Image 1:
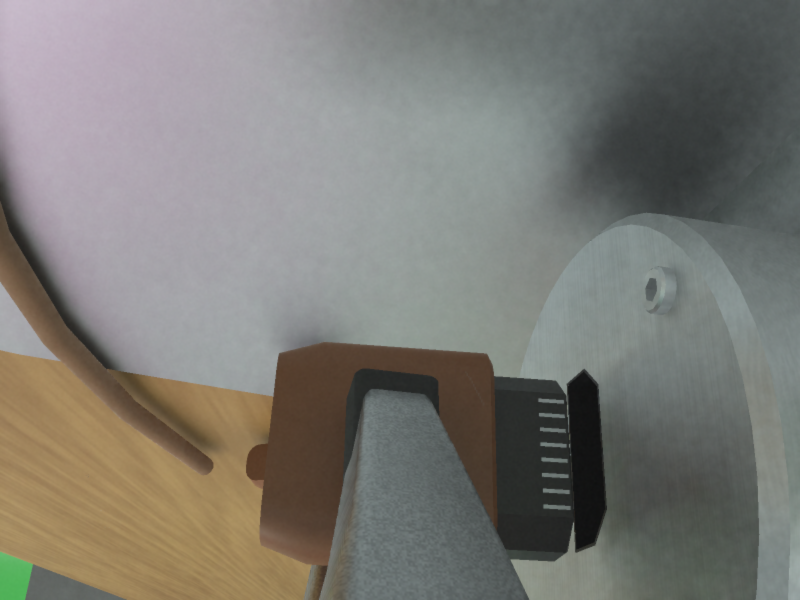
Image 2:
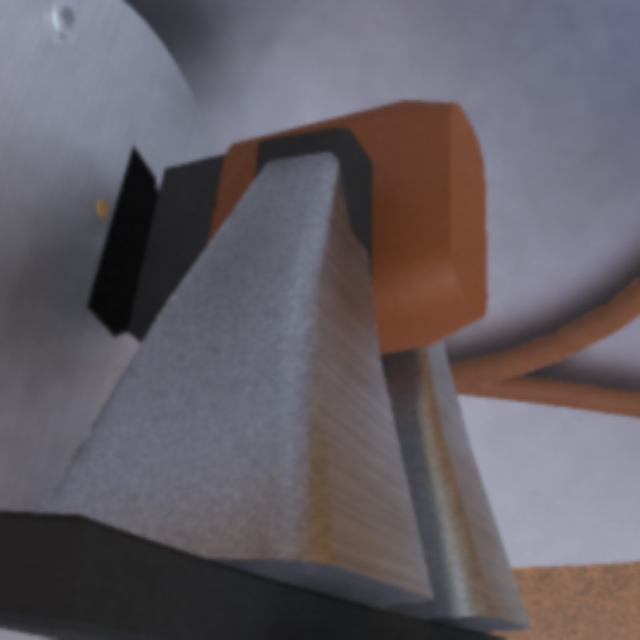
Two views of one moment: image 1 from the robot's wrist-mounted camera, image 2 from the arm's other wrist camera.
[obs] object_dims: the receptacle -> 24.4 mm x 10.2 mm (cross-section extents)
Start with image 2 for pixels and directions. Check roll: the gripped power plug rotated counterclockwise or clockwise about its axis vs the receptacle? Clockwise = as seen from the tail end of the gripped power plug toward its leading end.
Counterclockwise
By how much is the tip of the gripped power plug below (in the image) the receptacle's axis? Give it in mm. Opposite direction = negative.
3.0
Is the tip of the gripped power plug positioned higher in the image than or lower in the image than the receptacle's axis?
Lower
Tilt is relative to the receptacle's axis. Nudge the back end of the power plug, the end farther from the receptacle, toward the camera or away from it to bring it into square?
Away from it
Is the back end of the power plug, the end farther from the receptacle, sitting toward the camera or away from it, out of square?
Toward the camera
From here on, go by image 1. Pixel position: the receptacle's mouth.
(586, 454)
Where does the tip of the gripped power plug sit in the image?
(560, 464)
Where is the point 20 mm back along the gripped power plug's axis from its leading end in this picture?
(415, 455)
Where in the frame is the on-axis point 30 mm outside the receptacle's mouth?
(377, 434)
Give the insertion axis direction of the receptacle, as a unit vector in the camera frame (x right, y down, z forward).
[0.98, 0.12, 0.17]
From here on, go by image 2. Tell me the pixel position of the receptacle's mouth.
(131, 247)
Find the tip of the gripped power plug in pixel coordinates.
(166, 267)
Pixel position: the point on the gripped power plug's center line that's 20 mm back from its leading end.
(310, 240)
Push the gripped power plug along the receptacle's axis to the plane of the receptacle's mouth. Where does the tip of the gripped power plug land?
(134, 271)
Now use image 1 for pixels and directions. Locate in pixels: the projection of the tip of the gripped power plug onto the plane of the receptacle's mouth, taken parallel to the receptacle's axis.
(592, 467)
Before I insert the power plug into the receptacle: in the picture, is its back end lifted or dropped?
Dropped
